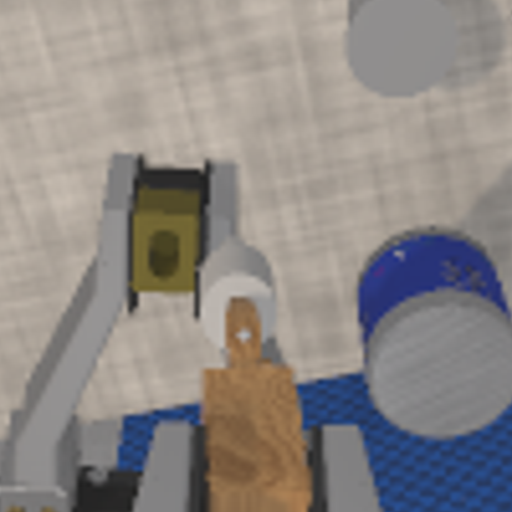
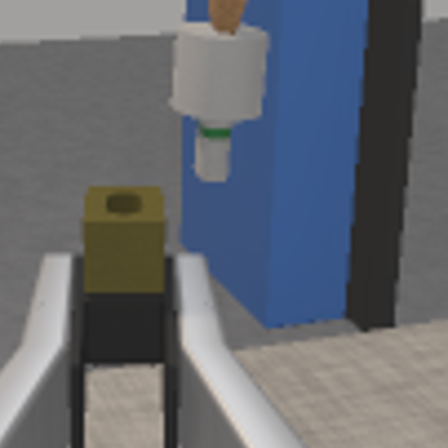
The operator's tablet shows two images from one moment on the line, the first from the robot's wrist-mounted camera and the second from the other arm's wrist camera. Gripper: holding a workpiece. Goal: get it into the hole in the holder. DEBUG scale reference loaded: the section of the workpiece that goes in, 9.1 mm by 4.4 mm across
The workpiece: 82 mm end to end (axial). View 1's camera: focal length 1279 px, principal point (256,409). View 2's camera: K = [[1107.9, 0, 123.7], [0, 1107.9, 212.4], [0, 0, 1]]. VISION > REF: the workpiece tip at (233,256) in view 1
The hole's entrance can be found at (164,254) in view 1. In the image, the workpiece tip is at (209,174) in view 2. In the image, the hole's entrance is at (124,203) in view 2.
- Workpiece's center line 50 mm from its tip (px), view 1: (247,402)

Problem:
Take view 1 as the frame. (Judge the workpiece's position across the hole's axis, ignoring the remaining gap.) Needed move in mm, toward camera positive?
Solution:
-2.9 mm

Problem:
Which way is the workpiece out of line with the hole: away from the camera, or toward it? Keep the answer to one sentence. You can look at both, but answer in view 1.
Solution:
It is out of line toward the camera.
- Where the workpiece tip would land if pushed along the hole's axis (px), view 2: (209,198)

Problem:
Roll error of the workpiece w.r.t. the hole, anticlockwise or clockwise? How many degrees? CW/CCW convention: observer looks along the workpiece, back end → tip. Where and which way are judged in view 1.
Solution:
Hard to tell from this view: probably between 16° clockwise and 12° anticlockwise. A closer look or another angle would help.
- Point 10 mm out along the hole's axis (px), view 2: (124,139)

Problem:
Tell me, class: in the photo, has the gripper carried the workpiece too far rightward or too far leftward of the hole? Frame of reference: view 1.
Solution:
It has carried it too far rightward.

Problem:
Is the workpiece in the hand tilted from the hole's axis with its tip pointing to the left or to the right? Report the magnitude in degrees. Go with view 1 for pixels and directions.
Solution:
Left, 4°

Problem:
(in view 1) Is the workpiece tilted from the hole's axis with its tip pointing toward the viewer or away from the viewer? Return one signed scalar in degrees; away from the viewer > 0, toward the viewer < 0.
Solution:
0

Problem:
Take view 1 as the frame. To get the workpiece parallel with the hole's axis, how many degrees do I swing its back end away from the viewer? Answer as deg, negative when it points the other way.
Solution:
0
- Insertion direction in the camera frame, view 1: [0.00, -0.55, 0.84]
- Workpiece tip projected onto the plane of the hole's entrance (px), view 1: (234,247)

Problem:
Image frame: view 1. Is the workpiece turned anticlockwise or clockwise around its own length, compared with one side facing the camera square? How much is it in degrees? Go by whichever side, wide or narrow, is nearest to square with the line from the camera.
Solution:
Can't tell exactly from this view: somewhere between 19° clockwise and 9° anticlockwise. A closer look or another angle would help.
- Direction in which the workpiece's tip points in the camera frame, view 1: [-0.06, -0.55, 0.83]
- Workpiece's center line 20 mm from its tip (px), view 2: (221,44)
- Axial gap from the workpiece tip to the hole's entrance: 3.9 mm

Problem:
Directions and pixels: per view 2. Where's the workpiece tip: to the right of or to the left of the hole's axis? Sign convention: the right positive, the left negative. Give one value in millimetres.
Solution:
13.0

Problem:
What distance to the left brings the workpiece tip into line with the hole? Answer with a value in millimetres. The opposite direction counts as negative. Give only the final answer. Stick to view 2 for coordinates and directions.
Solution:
13.0
